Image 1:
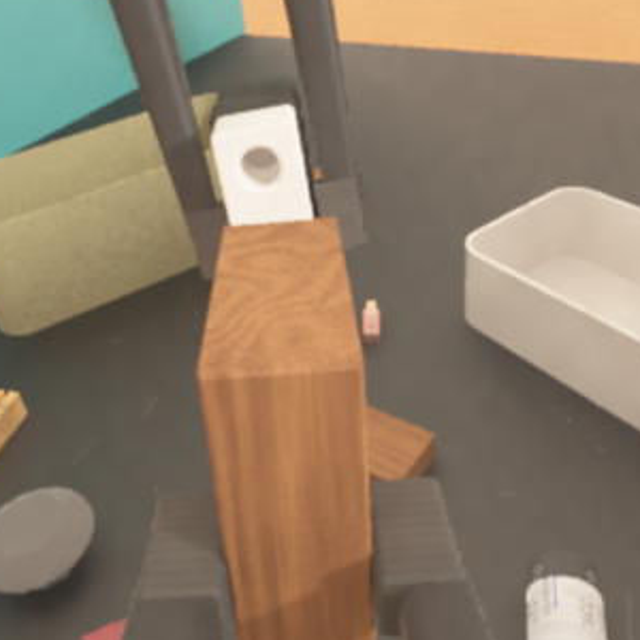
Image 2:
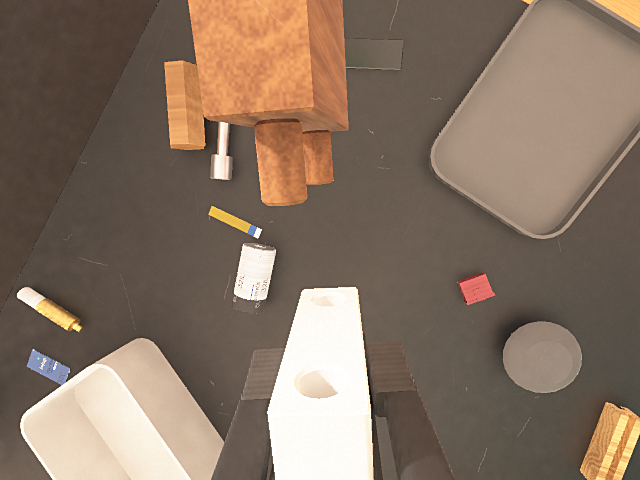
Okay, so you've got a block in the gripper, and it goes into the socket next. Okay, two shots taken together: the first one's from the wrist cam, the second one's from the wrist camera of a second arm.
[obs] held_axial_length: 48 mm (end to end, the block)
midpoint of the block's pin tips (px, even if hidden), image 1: (293, 340)
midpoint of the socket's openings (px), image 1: (276, 249)
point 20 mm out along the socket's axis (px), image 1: (275, 296)
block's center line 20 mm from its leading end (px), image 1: (295, 416)
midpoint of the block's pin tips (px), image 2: (305, 191)
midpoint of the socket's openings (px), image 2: (325, 330)
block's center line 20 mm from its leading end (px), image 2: (297, 85)
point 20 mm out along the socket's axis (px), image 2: (319, 239)
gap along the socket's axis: 29.3 mm
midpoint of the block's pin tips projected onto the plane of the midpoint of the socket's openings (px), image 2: (316, 322)
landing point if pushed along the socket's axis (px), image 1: (291, 263)

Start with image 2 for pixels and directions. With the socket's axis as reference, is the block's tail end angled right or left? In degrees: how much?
0 degrees

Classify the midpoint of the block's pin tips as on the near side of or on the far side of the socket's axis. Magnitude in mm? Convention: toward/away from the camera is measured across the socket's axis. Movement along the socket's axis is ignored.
3.8 mm to the far side

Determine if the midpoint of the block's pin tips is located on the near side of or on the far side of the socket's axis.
far side

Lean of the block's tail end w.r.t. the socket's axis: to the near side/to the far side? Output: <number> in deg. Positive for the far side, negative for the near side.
0

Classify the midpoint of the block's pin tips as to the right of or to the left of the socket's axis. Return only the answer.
left

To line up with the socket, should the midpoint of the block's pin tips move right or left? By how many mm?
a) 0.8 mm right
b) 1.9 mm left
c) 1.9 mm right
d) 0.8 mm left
c

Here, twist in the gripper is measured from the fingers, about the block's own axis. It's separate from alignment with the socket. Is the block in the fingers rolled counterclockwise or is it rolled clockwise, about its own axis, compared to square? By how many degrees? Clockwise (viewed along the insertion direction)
0 degrees

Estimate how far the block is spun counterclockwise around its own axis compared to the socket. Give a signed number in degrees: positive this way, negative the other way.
-6

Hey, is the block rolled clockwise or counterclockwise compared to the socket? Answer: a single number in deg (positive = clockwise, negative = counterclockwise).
6
